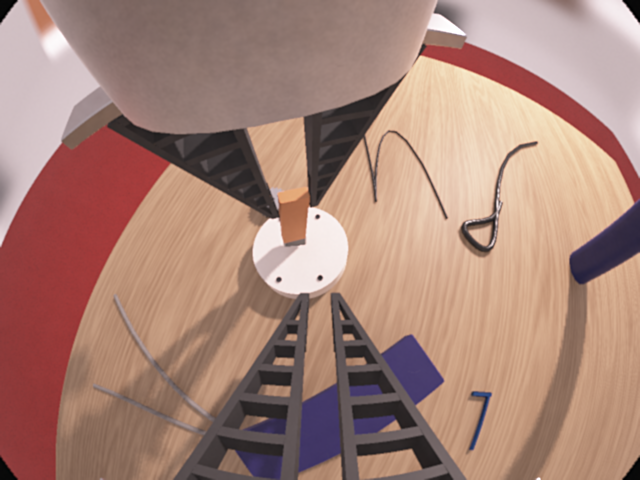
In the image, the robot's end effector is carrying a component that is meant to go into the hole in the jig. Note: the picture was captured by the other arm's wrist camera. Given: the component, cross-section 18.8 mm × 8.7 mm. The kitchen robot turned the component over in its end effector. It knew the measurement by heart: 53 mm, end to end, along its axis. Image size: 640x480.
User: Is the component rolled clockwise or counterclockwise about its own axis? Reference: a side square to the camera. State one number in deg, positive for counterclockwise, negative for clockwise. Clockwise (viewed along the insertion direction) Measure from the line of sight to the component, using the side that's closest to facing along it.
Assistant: 15

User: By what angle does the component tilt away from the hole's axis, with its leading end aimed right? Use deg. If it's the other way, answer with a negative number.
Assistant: -8

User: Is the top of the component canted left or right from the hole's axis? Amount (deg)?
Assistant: right, 8°

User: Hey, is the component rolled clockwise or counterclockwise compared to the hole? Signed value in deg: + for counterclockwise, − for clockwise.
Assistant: 16

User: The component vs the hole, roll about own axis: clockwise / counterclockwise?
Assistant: counterclockwise
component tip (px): (293, 236)
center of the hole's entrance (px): (293, 240)
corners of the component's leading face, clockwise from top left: (280, 234), (303, 228), (306, 238), (283, 243)
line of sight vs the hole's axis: 28°
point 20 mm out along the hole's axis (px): (289, 228)
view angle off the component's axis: 29°
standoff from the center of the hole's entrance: 7.9 mm
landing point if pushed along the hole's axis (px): (294, 240)
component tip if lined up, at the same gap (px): (292, 236)
